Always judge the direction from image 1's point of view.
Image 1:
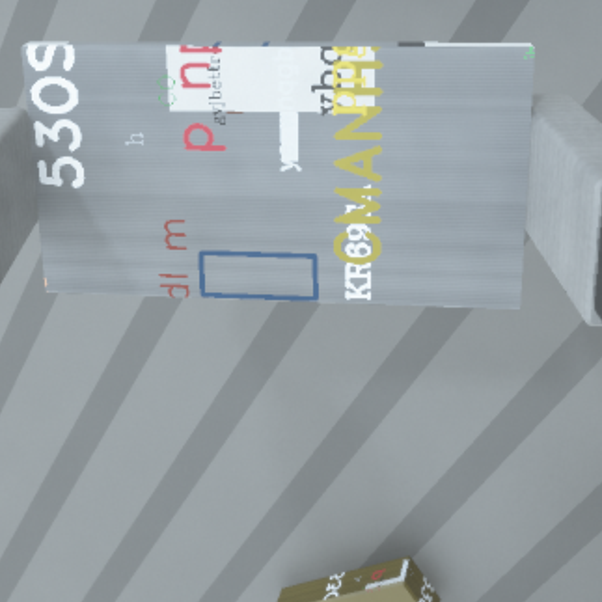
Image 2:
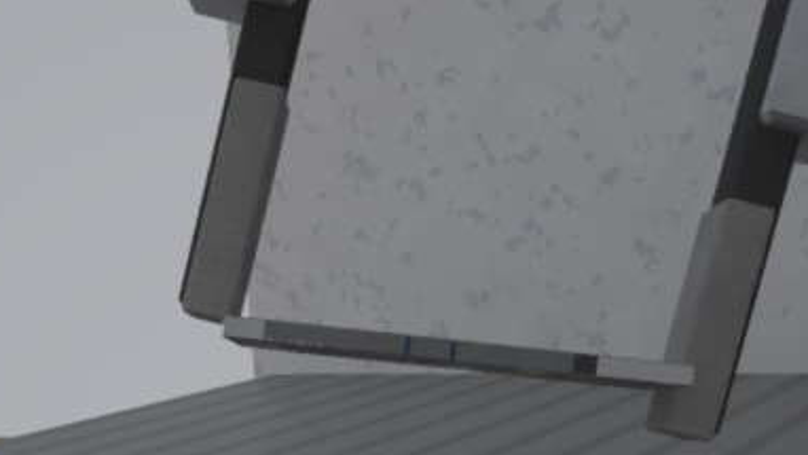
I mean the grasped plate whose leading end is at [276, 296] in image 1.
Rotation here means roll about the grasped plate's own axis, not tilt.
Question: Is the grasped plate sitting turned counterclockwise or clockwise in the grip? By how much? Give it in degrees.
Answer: clockwise, 7.7°
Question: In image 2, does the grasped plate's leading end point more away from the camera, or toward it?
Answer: toward
